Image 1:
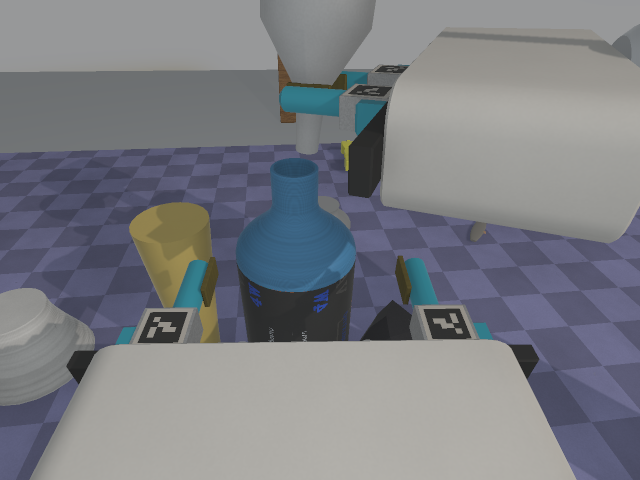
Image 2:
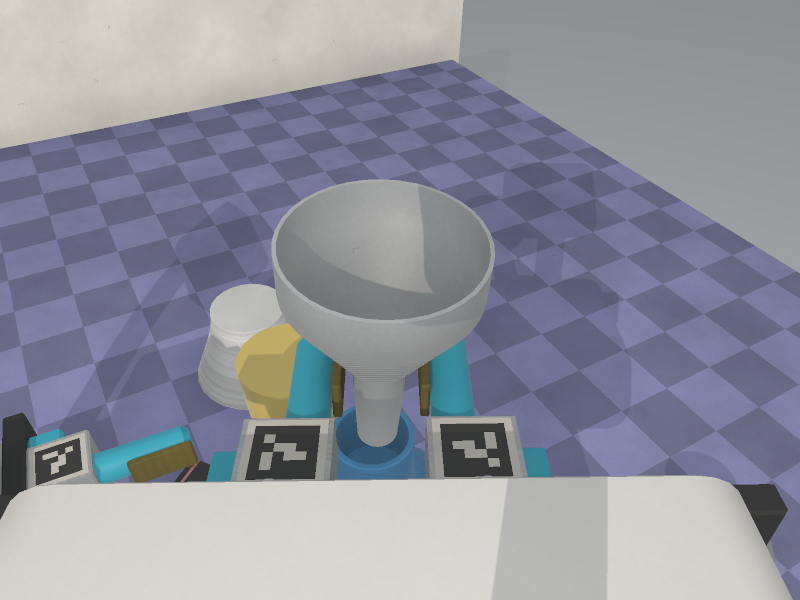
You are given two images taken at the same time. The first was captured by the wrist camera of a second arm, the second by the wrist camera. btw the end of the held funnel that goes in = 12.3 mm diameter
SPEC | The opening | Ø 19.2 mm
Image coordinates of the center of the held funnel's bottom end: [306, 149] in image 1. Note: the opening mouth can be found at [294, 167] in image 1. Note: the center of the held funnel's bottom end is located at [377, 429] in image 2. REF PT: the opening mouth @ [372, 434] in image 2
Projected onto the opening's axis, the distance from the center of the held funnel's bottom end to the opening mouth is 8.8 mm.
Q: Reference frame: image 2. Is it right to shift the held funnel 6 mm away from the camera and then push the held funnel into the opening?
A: Not yet. Tilt the held funnel's rear end 4 degrees away from the camera, pivoting on its tip. Then make that move, and push it straight in.

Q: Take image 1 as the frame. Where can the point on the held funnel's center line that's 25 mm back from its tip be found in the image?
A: [311, 91]

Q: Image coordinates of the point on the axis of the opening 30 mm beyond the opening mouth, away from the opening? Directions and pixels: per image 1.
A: [292, 100]

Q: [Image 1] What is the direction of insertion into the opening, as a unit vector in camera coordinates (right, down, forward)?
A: [-0.02, 0.81, 0.58]

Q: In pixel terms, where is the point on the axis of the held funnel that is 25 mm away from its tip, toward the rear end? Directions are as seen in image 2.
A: [379, 364]

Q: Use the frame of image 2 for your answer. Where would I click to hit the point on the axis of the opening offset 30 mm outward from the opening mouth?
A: [371, 352]

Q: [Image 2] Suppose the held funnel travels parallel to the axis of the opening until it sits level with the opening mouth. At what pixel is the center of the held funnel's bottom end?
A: [377, 451]

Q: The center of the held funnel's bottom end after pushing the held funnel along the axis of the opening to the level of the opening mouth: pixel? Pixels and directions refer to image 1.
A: [306, 168]

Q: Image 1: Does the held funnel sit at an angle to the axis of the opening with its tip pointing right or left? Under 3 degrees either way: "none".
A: left

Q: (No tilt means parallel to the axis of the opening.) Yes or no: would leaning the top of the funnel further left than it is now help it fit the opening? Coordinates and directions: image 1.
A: yes

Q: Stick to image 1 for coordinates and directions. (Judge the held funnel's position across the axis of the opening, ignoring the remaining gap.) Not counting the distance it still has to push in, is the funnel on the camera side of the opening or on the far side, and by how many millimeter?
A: On the camera side, 1 mm.
